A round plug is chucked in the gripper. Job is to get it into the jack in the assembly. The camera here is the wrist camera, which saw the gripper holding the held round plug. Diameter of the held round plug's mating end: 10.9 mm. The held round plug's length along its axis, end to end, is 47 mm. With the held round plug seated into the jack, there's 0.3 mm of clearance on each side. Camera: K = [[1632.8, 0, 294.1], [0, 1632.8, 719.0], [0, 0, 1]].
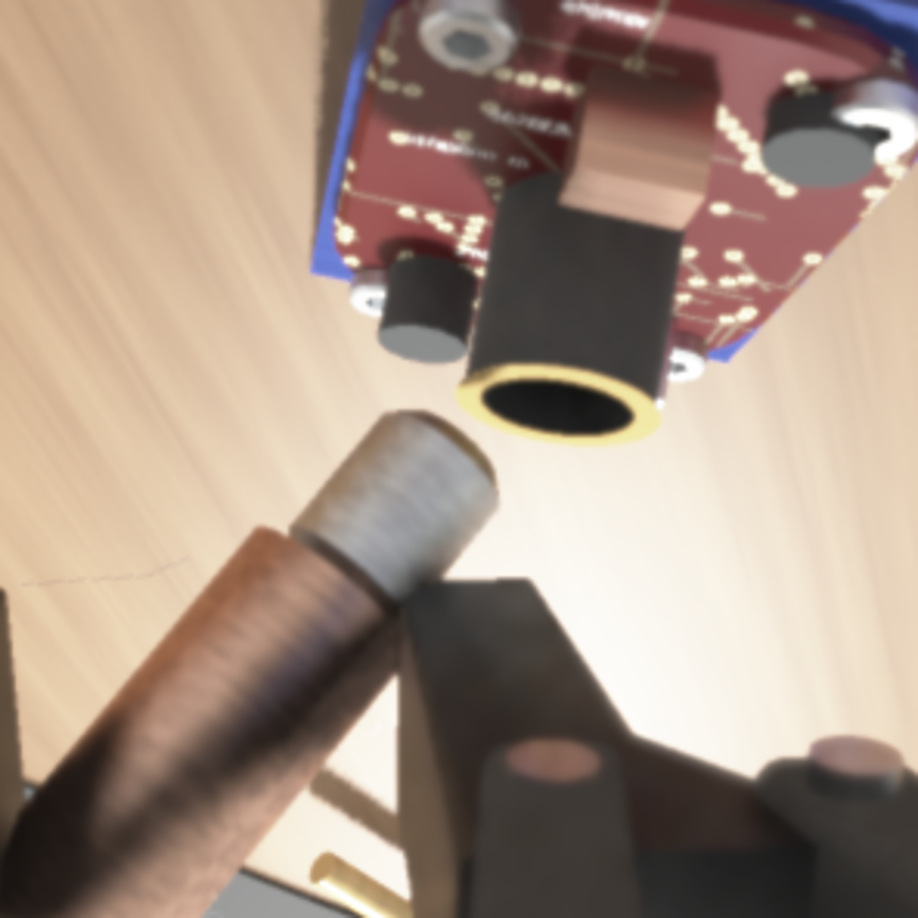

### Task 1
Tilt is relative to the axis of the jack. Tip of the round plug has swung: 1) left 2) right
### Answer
2
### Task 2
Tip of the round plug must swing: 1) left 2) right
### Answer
1
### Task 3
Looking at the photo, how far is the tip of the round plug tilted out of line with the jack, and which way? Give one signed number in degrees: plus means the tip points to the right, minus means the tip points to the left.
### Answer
28°
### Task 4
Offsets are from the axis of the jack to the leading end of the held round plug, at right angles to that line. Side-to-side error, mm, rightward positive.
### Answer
-7 mm
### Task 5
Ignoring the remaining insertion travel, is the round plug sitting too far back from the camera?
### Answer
No.
